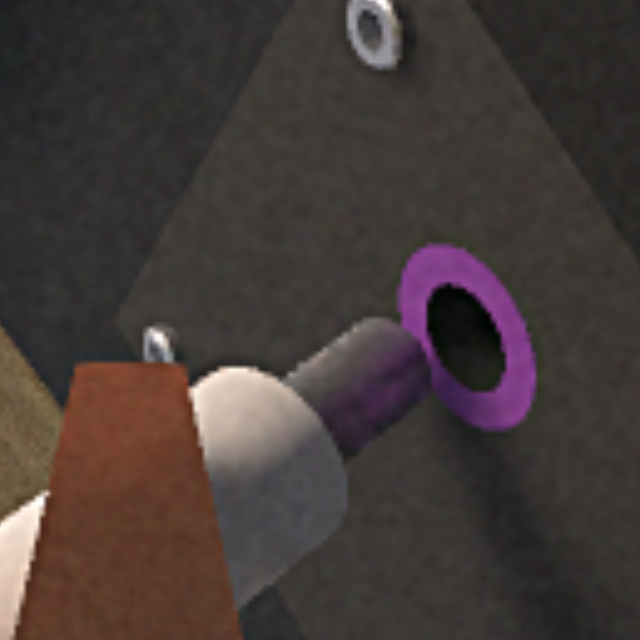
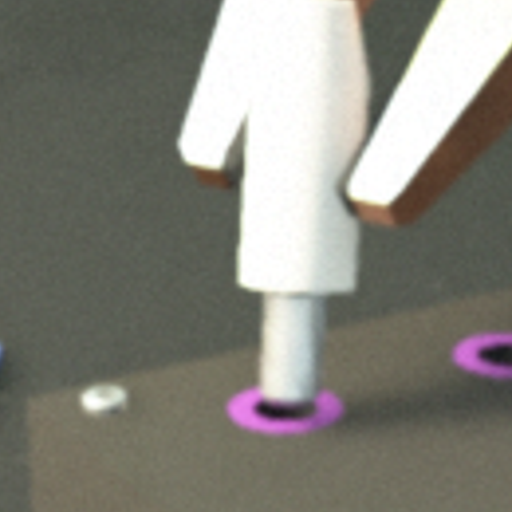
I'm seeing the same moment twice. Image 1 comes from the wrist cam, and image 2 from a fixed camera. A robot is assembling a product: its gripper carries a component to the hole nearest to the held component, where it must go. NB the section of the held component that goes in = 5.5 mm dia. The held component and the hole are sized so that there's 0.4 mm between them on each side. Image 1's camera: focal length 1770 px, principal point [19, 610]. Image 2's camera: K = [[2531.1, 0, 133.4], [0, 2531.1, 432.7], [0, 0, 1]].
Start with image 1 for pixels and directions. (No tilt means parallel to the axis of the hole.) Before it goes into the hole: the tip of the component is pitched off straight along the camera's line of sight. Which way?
Away from the lens
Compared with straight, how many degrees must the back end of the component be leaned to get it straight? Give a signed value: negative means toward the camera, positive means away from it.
+11°
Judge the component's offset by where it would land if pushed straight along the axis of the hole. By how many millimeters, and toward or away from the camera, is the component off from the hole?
3 mm away from the camera.
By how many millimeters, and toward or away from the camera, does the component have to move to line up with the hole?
3 mm toward the camera.
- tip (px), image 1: [399, 356]
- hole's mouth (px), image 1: [465, 338]
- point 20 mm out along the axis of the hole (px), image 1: [152, 498]
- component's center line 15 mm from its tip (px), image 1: [216, 495]
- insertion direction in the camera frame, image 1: [0.85, -0.44, 0.29]
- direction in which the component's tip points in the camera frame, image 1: [0.71, -0.53, 0.46]
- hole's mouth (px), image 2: [285, 409]
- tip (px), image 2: [290, 402]
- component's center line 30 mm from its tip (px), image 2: [311, 72]
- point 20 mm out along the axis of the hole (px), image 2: [285, 205]
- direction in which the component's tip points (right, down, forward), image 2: [-0.05, 0.98, 0.20]
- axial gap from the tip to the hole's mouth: 0.002 m
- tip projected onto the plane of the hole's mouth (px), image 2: [290, 423]
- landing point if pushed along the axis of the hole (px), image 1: [429, 341]
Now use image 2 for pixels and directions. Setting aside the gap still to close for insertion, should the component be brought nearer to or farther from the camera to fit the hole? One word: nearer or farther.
farther
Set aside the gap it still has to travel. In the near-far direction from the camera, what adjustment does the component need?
Move it farther from the camera.
